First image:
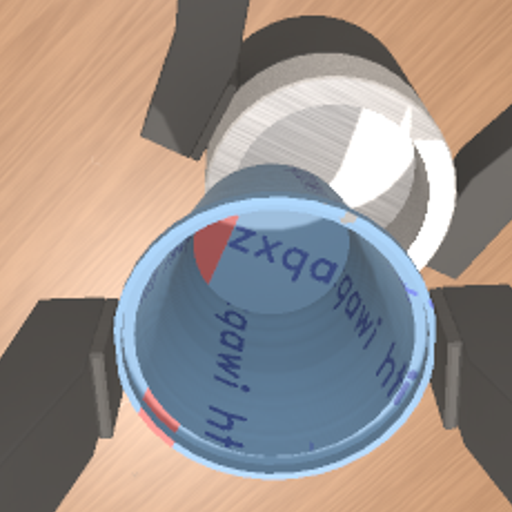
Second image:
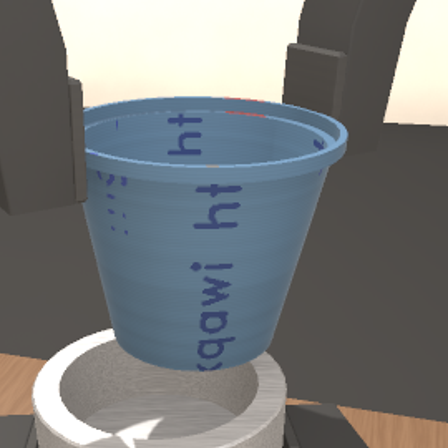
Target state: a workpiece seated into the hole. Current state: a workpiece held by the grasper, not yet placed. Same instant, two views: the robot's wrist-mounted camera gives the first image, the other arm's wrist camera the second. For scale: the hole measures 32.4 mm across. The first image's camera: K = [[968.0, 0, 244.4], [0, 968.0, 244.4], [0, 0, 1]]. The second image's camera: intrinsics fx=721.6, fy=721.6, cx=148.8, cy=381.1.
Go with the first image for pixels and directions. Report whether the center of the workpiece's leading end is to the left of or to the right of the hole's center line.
left

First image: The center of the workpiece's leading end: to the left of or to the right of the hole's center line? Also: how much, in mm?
left, 10.7 mm

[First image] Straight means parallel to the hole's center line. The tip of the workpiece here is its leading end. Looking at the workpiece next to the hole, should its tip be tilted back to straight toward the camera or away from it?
Its tip should be tilted back toward the camera.

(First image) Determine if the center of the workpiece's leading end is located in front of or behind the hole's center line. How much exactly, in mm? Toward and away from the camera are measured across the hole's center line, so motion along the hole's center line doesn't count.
behind, 3.9 mm

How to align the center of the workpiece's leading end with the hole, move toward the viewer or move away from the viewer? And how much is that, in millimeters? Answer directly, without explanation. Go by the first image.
toward, 3.9 mm

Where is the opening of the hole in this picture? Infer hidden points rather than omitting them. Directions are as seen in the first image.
(330, 200)

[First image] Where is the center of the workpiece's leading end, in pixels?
(271, 242)

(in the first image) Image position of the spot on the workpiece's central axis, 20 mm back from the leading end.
(273, 299)

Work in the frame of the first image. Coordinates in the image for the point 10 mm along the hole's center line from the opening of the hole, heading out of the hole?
(337, 225)

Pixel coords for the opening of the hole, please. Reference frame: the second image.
(158, 379)

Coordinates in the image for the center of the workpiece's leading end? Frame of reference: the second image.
(192, 329)

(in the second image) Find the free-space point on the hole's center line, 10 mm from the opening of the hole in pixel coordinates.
(156, 325)

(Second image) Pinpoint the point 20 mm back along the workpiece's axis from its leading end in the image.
(197, 216)

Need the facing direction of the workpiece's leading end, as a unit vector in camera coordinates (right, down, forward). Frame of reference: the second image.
[0.00, 0.84, 0.54]

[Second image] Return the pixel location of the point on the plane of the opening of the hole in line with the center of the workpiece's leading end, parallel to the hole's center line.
(192, 349)

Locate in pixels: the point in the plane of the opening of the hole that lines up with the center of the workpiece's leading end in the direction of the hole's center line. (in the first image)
(270, 232)

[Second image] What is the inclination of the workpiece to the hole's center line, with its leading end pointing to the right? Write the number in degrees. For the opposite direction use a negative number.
-2.2
